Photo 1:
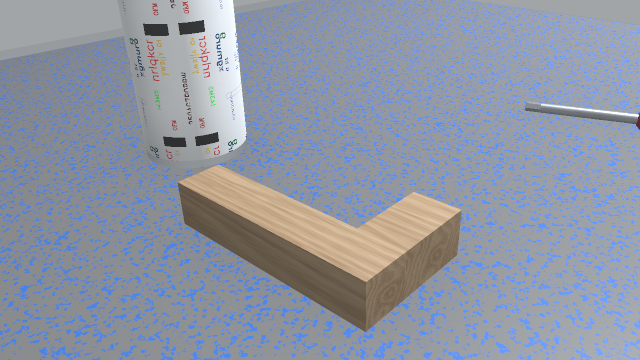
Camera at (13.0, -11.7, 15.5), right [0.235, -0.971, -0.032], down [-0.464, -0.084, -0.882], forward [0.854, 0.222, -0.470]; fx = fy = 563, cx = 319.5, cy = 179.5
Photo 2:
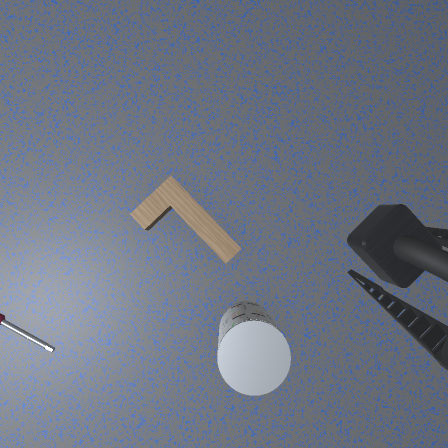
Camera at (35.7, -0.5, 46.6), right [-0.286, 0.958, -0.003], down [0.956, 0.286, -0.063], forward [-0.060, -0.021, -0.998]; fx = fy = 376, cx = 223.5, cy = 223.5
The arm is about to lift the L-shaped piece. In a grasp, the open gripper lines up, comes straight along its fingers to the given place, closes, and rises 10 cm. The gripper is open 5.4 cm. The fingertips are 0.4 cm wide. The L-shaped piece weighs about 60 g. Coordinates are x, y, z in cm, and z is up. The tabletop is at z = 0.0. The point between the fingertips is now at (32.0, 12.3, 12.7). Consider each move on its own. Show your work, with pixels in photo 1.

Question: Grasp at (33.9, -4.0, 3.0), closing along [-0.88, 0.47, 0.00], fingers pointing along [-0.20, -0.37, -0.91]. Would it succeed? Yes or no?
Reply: Open fingertips: (225, 220) and (311, 174)
Their height above the table: 3.0 cm
Way in: clear.
Between the pads: nothing. They close 0.5 cm short of it.
Answer: No

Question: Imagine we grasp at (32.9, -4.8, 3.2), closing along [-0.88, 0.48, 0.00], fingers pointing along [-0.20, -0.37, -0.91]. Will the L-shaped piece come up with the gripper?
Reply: Open fingertips: (232, 229) and (322, 180)
Their height above the table: 3.2 cm
Way in: clear.
Between the pads: nothing. They close 0.8 cm short of it.
Answer: No

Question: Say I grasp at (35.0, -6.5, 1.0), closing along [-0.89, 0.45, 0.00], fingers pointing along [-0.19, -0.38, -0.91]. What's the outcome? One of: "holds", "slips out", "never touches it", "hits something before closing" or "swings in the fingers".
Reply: Open fingertips: (293, 252) and (365, 202)
Their height above the table: 1.0 cm
Way in: a finger hits the L-shaped piece at (273, 220).
Answer: hits something before closing
